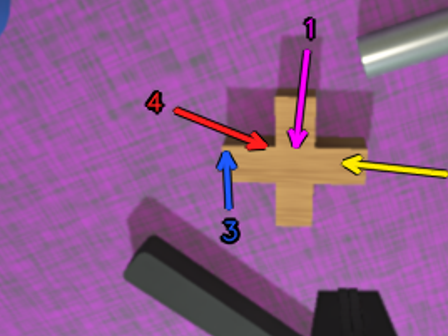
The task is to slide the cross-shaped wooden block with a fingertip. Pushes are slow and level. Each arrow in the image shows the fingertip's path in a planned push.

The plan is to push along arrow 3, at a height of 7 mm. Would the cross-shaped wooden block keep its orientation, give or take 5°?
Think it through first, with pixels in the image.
The push goes from [228, 207] to [226, 154].
In the image, it goes mostly up.
The center of mass is at [295, 159].
The push's line passes left of the center of mass.
Pushing up, left of the center of mass, turns it clockwise.
Answer: No
